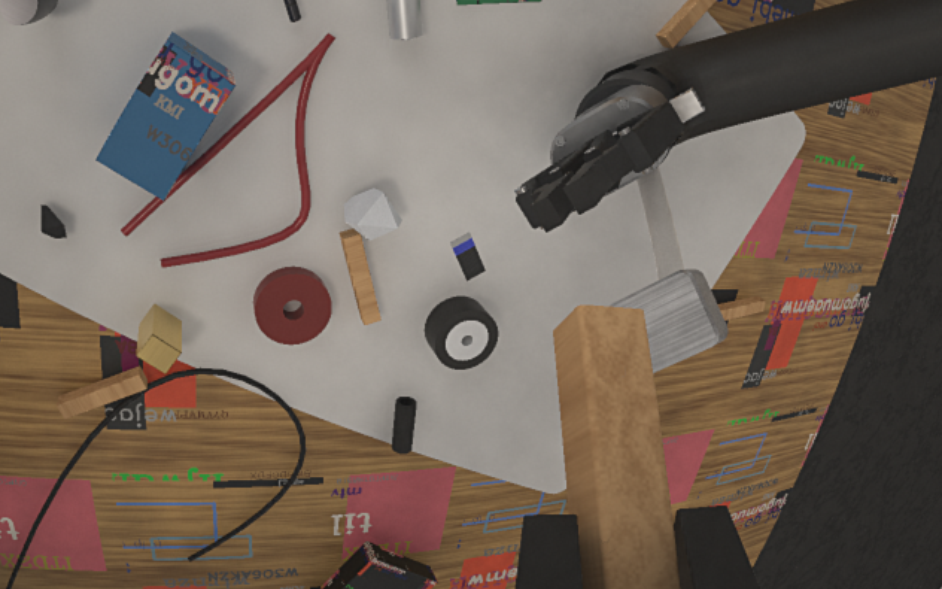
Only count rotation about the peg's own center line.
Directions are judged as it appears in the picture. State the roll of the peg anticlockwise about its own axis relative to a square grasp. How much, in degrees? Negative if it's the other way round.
-20
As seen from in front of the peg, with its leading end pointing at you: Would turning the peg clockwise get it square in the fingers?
yes
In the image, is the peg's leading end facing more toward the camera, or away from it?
away
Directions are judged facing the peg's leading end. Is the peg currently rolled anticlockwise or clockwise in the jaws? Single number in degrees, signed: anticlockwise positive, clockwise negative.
20
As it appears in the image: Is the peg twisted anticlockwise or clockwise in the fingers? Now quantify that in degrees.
20° clockwise
